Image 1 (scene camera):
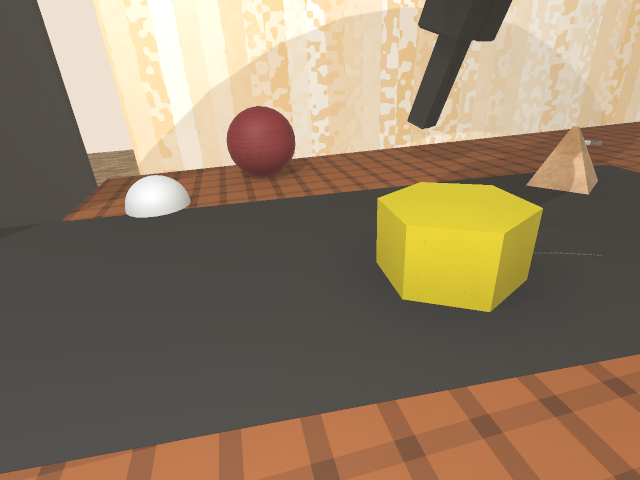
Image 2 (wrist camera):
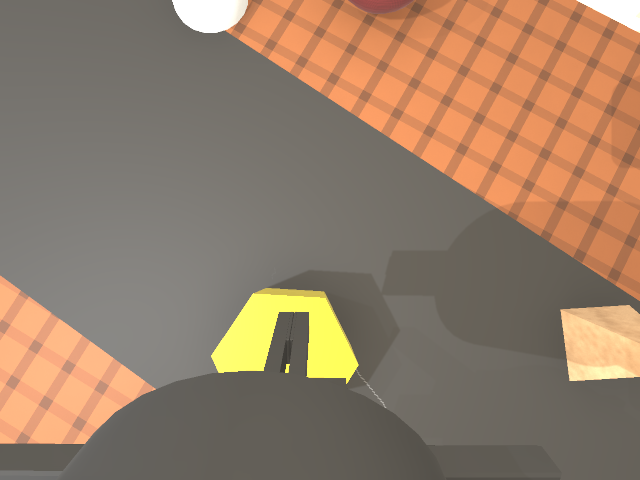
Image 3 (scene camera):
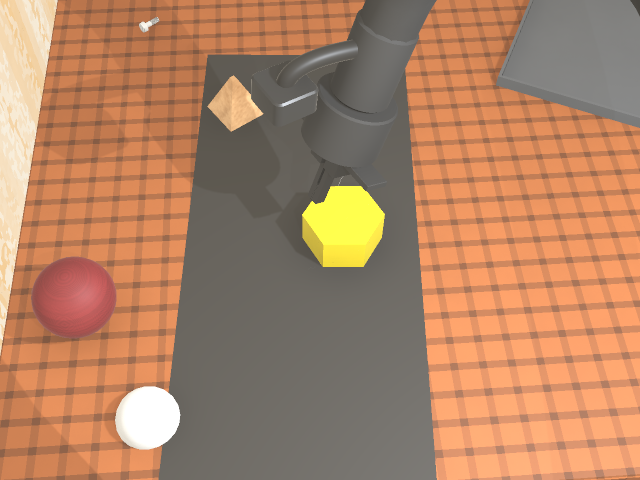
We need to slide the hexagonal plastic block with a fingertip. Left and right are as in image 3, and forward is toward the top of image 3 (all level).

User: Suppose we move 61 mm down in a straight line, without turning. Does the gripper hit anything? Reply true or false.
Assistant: true
